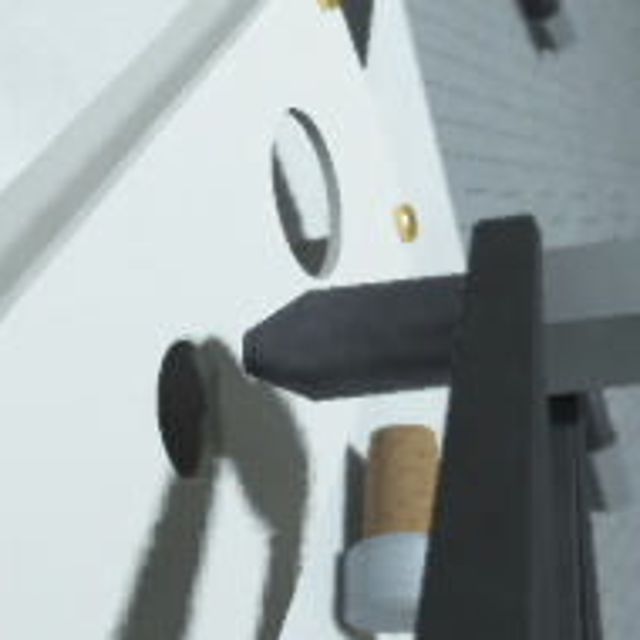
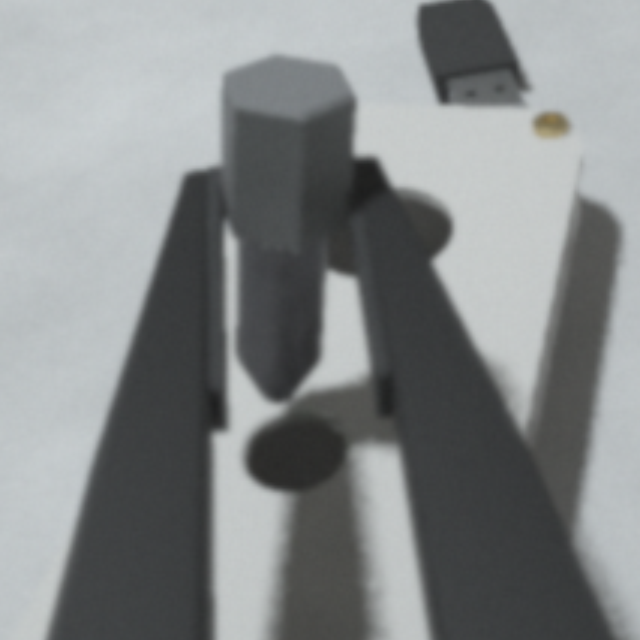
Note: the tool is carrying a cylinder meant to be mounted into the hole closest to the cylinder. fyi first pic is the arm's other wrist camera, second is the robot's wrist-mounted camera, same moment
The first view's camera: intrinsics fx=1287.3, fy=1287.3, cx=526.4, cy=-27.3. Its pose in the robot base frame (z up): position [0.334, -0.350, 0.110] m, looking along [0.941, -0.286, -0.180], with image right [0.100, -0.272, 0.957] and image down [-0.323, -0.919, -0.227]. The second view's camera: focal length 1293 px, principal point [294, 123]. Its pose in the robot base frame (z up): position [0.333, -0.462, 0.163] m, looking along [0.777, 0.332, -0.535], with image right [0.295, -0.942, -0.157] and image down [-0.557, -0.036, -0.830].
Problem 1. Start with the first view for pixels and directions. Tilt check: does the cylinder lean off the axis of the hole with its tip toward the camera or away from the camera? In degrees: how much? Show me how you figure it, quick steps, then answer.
If it were straight, the cylinder would be seen about 65° from end-on
It's seen about 76° from end-on
Its rear end leans 76 - 65 = 11° away from the camera, so its tip points toward the camera
Final answer: toward, 11°

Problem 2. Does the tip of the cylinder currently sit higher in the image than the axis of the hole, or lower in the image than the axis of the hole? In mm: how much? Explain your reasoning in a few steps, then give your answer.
Tip at [247, 352], hole at [193, 407]
Gap along the axis ≈ 5.2 mm
Pushed straight in, it lands at [197, 362]
Its miss has a component of 44.1 px up in the image
Scale that way ≈ 11.08 px/mm
Offset = 44.1 / 11.08 = 4.0 mm
Final answer: higher, 4.0 mm

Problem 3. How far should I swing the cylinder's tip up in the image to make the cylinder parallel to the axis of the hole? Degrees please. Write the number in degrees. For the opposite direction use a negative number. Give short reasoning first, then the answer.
Tip at [247, 352]
30 mm back along its center line: [564, 317]
If it were straight, that would be at [554, 294]
The difference has a component of 23.8 px down in the image
At about 11.26 px/mm, that's 23.8 / 11.26 = 2.1 mm
Its rear end leans asin(2.1 / 30) = 4° that way, so its tip points up in the image
Final answer: -4

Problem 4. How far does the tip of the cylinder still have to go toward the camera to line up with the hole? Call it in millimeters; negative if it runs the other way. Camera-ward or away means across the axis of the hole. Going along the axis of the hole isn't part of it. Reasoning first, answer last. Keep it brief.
The first view: tip at [247, 352], hole at [193, 407]
The second view: tip at [277, 393], hole at [295, 448]
Let g be the gap along the axis, d the offset away from the first view's camera, and s the offset downward in the first view
s ≈ -4.0 mm
In the first view it looks 5.4 mm out along the axis: 0.89 g + 0.46 d + 0.01 s = 5.4
In the second view it looks -0.6 mm across the axis (right is positive): 0.86 d + 0.52 s = -0.6
Solving: g = 5.2 mm, d = 1.7 mm
Final answer: +1.7

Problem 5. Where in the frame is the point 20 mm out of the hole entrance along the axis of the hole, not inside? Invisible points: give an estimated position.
[395, 370]

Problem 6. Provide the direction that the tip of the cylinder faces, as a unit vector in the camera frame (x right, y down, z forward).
[-0.99, 0.11, 0.01]

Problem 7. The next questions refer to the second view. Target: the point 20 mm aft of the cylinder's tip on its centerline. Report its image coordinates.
[282, 252]

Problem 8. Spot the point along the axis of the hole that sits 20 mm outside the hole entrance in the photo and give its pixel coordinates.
[266, 321]

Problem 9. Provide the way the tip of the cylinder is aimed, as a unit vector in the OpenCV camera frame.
[-0.04, 0.88, 0.48]

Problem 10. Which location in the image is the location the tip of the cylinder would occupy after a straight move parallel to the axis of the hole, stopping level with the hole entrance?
[284, 424]

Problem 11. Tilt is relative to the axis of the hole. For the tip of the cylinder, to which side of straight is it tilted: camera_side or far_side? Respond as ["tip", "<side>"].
["tip", "camera_side"]

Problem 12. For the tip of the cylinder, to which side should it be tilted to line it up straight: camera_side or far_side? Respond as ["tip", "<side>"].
["tip", "far_side"]
